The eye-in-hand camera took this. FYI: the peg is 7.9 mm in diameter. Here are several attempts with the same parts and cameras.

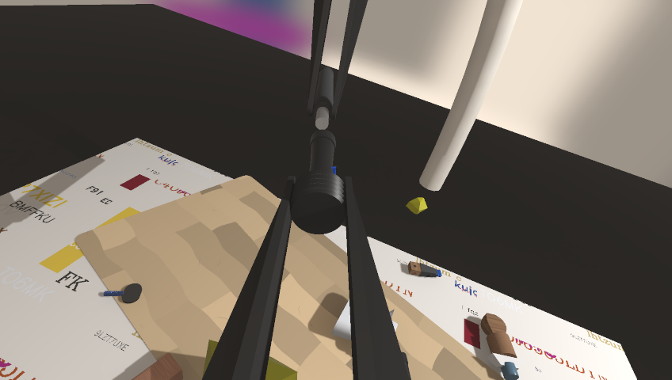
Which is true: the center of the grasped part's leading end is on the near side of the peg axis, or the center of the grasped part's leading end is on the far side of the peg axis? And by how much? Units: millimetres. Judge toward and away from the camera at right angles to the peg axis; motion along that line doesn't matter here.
far side, 1.1 mm

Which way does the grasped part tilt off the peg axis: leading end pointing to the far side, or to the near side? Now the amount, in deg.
near side, 1°

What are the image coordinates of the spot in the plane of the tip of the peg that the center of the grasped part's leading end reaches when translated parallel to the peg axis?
[324, 125]

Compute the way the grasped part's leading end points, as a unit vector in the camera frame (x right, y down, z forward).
[-0.01, -0.57, 0.82]

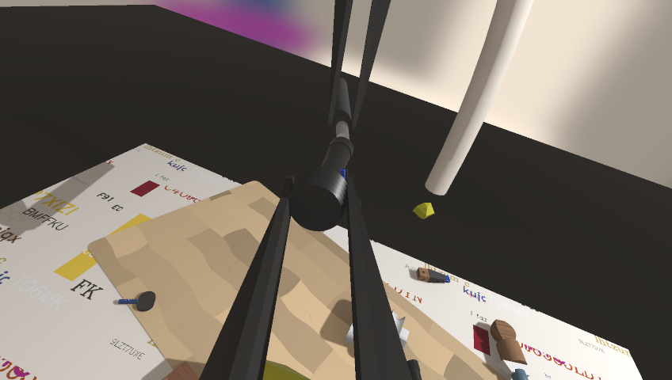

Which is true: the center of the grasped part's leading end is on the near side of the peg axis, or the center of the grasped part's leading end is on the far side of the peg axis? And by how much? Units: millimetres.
near side, 3.4 mm

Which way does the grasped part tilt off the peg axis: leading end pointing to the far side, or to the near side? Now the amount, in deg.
far side, 5°

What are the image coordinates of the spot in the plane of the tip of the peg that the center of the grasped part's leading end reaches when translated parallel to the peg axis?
[340, 134]

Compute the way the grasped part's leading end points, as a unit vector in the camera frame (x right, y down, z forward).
[0.17, -0.47, 0.86]

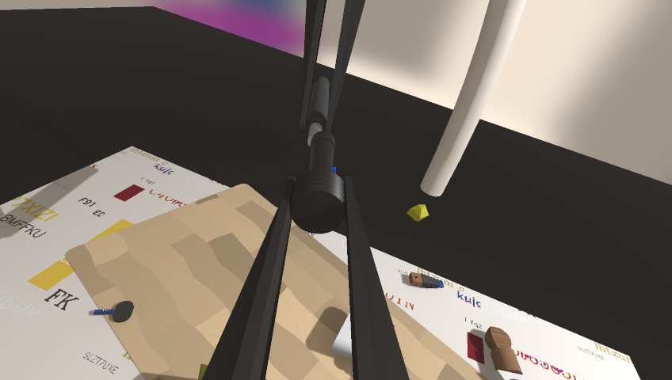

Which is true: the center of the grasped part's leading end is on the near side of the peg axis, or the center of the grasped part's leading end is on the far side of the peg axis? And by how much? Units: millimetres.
near side, 2.9 mm

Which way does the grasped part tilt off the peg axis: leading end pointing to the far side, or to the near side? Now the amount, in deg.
0°

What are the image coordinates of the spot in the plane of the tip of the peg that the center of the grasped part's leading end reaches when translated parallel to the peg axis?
[323, 138]

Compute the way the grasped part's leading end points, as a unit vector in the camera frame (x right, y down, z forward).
[-0.01, -0.55, 0.84]

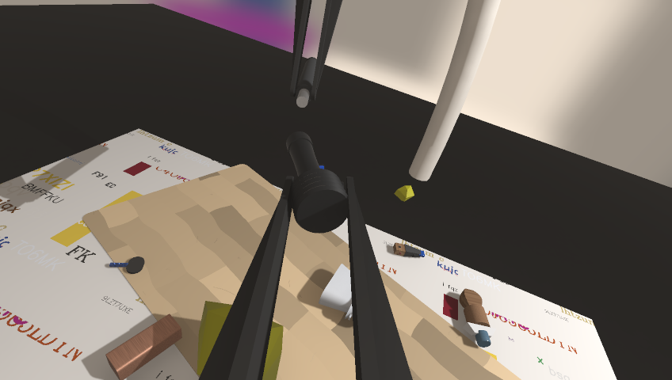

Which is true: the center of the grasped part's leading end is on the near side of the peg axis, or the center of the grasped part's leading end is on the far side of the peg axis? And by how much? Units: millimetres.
far side, 2.8 mm

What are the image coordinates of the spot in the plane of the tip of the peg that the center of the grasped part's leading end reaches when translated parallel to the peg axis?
[306, 107]

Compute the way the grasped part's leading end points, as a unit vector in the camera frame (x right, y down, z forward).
[-0.25, -0.54, 0.81]

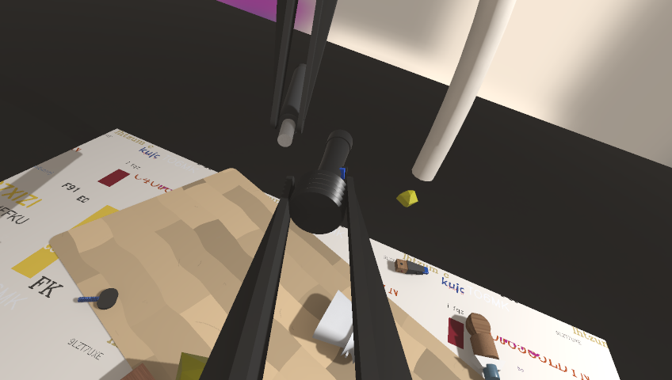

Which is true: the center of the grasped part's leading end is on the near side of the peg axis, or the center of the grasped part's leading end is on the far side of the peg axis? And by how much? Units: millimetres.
near side, 5.2 mm

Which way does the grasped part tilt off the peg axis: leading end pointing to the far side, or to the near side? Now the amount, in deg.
far side, 1°

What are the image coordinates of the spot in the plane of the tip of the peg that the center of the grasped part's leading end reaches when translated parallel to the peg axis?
[340, 139]

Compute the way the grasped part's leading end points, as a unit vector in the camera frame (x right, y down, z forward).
[0.16, -0.56, 0.81]

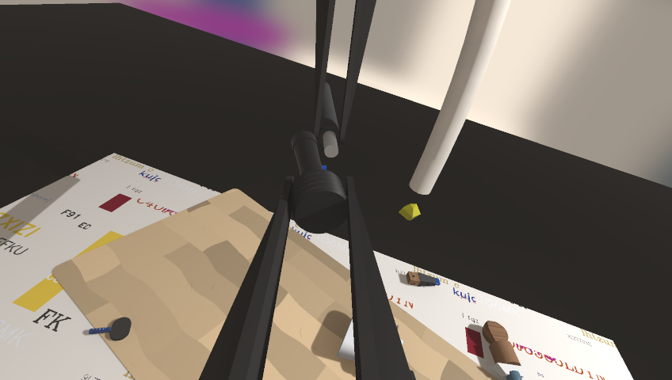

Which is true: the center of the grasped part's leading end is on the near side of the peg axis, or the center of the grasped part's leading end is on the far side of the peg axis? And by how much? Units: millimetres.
near side, 7.2 mm

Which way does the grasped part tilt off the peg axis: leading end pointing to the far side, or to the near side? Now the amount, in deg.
near side, 1°

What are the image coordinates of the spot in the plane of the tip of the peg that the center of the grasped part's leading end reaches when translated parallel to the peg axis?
[303, 141]

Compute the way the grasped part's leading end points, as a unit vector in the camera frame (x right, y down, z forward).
[-0.19, -0.55, 0.81]

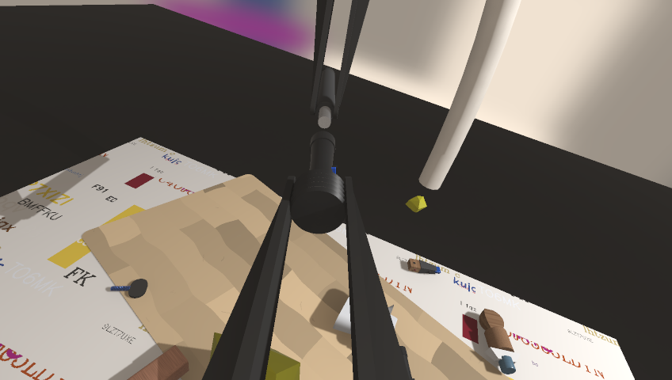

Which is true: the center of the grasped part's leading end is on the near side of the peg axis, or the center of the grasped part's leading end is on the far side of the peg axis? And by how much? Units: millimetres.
0.0 mm

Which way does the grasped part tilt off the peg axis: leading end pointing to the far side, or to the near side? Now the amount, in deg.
0°

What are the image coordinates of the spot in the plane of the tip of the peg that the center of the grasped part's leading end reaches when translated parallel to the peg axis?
[324, 122]

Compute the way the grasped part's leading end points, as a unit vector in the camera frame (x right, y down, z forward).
[-0.01, -0.55, 0.84]

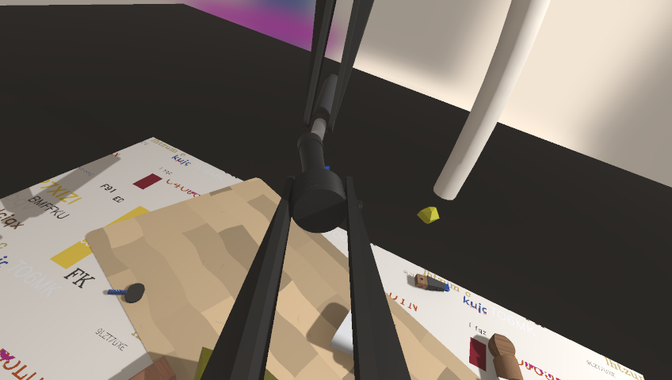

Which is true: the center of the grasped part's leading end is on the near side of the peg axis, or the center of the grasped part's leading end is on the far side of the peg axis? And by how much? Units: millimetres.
near side, 0.4 mm

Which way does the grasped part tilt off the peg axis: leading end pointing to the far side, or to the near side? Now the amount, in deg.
far side, 4°

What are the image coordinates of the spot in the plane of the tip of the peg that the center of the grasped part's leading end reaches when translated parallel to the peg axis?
[312, 135]

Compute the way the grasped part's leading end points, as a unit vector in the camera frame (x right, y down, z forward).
[-0.13, -0.53, 0.84]
